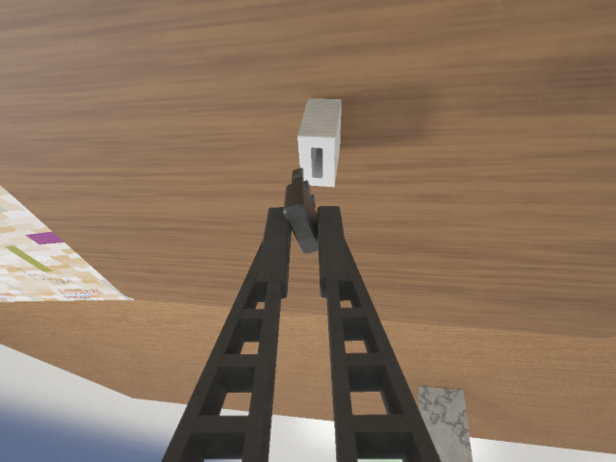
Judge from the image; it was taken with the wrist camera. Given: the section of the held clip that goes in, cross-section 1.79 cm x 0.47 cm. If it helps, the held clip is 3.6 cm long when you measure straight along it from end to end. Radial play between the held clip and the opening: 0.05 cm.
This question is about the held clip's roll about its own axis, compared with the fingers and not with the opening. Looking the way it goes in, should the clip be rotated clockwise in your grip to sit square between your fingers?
Yes
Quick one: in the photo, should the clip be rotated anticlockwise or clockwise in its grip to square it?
It should be rotated clockwise in its grip.
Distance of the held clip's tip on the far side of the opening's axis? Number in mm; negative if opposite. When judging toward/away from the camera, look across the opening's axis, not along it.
-0.9
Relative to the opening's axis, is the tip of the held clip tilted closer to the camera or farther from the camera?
farther
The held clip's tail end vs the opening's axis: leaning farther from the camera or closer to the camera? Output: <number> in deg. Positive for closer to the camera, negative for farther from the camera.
16.9
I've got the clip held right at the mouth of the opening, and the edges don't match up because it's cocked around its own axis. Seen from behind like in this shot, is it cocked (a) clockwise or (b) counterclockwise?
b
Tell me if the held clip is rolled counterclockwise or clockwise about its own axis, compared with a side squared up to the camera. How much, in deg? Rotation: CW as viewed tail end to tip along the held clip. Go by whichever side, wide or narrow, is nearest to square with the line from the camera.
counterclockwise, 21.9 degrees
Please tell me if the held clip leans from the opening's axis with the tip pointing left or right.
left
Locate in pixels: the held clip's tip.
(303, 184)
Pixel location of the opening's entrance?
(317, 163)
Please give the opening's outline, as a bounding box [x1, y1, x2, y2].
[310, 147, 323, 178]
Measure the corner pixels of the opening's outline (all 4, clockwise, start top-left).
(310, 147), (322, 147), (323, 178), (312, 177)
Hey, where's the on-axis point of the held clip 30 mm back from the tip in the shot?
(303, 221)
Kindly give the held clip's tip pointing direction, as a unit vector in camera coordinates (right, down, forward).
[0.01, -0.57, 0.82]
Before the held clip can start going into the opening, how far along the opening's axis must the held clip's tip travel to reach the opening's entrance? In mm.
16.6 mm
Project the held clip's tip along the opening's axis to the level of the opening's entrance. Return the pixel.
(309, 160)
